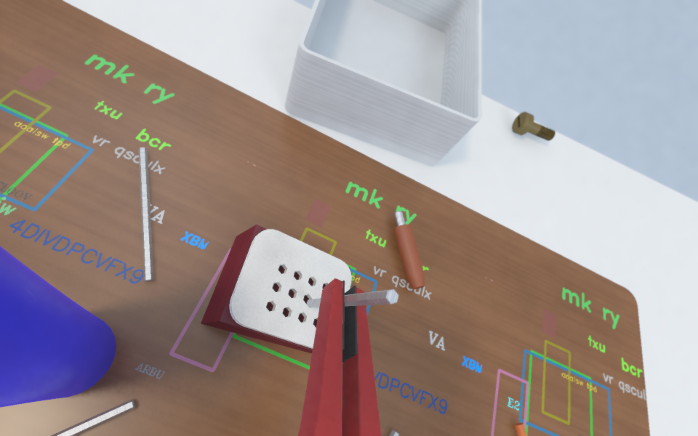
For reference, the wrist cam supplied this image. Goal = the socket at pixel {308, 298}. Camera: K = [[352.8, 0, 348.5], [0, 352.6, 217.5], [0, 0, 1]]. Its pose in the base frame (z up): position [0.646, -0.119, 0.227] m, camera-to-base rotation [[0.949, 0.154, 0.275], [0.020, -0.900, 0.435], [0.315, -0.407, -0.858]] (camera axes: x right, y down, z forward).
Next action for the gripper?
Tilt the gripped driver bit's tail end 2.3 degrees up in the image and 11.6 degrees farther from the camera, pivoting on its tip. Move the gripped driver bit 2 mm up in the image and 3 mm farther from the camera. Then push it straight in.
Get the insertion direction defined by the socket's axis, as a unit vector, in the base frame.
[-0.27, 0.05, -0.96]
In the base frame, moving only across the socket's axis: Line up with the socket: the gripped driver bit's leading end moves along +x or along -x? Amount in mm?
+x, 2 mm
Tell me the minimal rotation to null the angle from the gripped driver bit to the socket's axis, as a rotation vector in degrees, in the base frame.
[-6, 10, 2]
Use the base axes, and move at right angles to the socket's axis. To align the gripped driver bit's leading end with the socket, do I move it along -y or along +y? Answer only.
+y
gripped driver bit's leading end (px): (310, 303)
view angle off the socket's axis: 28.8 degrees
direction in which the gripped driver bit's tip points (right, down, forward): [-0.40, 0.24, 0.88]
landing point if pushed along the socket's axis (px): (303, 305)
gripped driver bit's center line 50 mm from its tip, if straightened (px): (376, 288)
